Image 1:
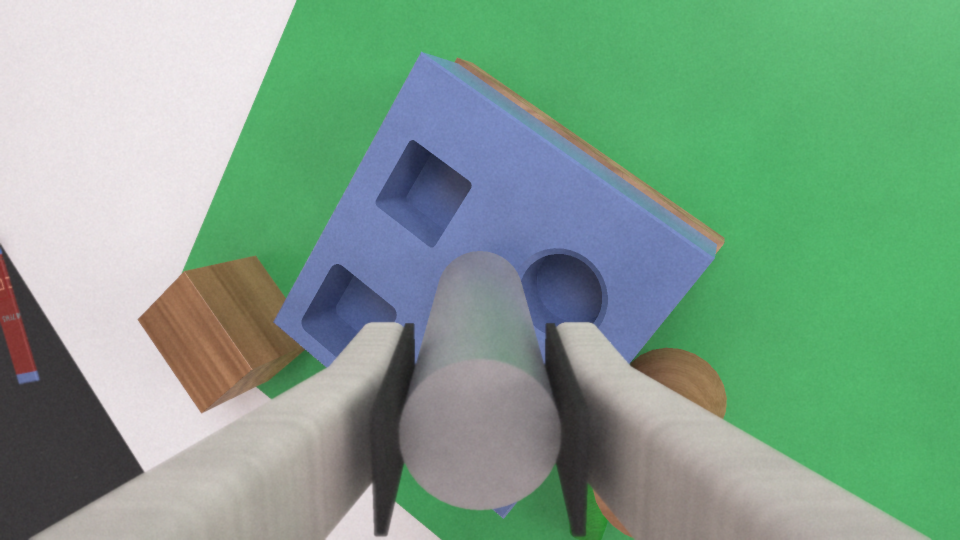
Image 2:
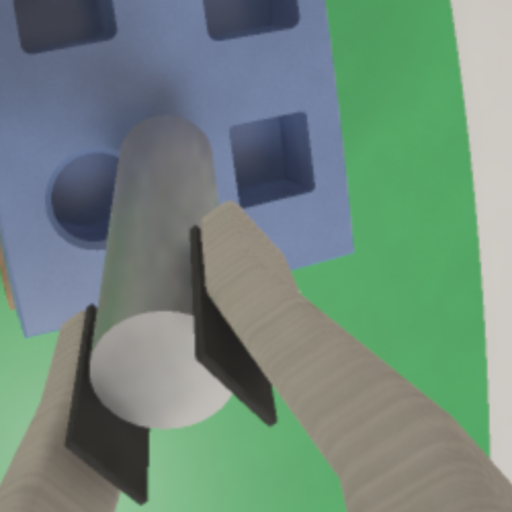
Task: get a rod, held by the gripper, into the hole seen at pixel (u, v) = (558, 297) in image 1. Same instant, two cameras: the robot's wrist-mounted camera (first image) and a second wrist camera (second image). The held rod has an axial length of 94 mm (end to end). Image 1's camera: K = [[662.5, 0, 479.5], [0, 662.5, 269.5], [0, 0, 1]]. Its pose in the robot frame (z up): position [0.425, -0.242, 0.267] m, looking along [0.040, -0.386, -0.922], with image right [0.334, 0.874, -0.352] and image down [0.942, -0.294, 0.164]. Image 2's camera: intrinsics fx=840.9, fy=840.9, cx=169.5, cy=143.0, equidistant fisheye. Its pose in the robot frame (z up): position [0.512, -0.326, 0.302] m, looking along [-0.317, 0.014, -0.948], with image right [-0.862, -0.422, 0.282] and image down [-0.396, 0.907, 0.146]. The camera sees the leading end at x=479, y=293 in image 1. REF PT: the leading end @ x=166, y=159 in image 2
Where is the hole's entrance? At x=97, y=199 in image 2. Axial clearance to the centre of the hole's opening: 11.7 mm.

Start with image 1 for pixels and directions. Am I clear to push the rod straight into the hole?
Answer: No. Swing the rod's rear end 21 deg left, pivoting on its leading end. Move the rod 21 mm right and 2 mm down in the image. Then guide it straight in.

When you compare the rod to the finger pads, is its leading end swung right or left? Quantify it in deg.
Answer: 0 deg
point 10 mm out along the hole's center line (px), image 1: x=549, y=304
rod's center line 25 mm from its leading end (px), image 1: x=479, y=316
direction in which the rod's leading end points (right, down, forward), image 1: [0.00, -0.20, 0.98]
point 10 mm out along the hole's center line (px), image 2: x=105, y=206
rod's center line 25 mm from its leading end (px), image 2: x=165, y=198
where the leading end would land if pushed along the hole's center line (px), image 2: x=154, y=152
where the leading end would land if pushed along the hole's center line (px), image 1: x=493, y=285
